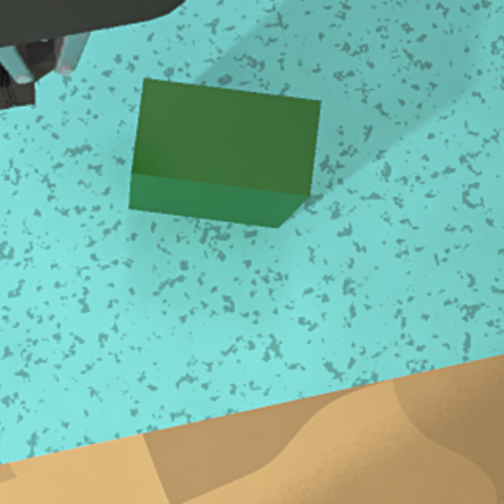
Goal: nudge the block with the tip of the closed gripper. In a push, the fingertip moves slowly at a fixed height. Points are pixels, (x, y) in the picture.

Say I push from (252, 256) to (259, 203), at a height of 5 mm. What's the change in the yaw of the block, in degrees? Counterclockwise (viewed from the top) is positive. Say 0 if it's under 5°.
22
